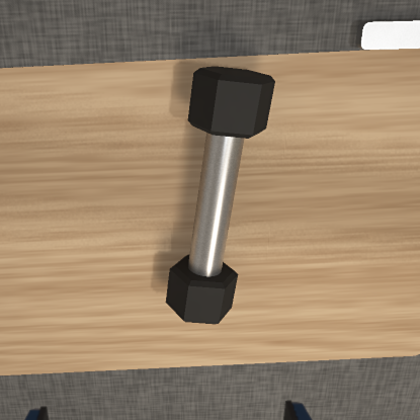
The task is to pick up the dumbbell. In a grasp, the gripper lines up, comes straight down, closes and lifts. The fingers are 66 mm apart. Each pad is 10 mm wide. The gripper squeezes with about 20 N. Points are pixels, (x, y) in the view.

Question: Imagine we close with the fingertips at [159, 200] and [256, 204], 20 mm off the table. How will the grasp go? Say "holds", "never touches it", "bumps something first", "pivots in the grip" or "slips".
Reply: holds
